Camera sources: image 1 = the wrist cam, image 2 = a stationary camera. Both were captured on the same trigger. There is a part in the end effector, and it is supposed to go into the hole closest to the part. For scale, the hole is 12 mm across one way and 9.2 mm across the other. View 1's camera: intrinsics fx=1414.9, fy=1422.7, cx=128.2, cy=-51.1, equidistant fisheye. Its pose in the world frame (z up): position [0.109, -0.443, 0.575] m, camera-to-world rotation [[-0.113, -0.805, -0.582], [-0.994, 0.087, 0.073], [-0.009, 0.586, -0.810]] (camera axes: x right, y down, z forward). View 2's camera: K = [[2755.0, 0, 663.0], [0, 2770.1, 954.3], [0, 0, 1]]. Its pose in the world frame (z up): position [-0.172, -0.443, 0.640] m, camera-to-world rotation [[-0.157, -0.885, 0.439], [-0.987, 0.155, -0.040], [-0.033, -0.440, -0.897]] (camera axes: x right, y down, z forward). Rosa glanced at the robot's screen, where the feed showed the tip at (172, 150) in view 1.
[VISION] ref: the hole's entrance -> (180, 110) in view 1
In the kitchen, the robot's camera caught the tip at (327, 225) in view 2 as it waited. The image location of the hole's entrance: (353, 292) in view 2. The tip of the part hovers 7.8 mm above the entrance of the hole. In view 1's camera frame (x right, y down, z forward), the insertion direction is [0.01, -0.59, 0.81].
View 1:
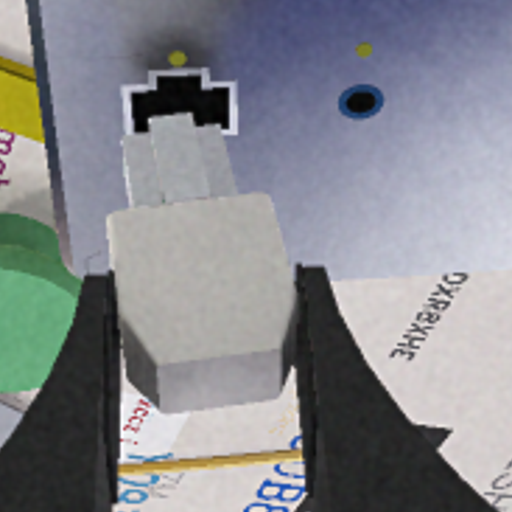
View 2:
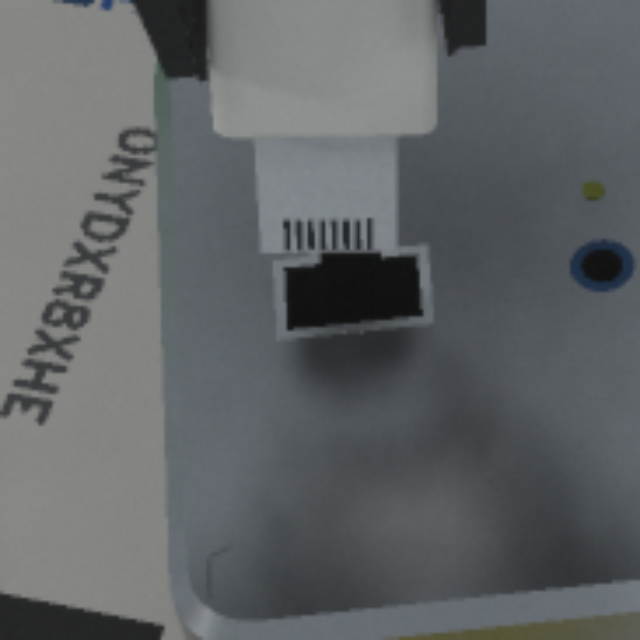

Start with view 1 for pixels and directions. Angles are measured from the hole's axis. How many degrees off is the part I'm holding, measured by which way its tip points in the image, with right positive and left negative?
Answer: -7°
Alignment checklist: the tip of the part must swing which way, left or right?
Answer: right
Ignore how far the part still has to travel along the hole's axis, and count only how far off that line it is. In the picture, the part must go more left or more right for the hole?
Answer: More right
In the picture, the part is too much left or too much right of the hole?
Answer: Too much left
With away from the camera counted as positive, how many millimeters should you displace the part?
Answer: 0.9 mm
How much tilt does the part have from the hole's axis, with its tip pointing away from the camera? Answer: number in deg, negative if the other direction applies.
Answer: 4
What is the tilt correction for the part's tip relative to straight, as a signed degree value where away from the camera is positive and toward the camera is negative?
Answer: -4°
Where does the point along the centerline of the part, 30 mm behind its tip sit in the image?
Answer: (210, 336)
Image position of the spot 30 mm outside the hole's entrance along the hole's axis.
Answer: (185, 298)
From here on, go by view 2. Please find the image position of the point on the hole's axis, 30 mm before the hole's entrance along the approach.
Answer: (302, 42)
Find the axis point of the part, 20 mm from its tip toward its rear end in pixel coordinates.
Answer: (321, 42)
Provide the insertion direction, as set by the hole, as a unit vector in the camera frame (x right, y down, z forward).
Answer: [0.03, 0.44, 0.90]
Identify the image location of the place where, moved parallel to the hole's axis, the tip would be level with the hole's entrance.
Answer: (340, 285)
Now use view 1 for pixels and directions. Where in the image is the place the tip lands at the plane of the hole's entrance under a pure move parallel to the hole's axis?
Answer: (171, 105)
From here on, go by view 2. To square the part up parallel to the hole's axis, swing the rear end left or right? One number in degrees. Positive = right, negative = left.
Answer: -7
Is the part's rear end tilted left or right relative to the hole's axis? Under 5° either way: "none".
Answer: right
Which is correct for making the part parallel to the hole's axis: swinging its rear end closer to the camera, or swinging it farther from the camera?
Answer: closer
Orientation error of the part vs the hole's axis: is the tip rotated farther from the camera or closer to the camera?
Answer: closer
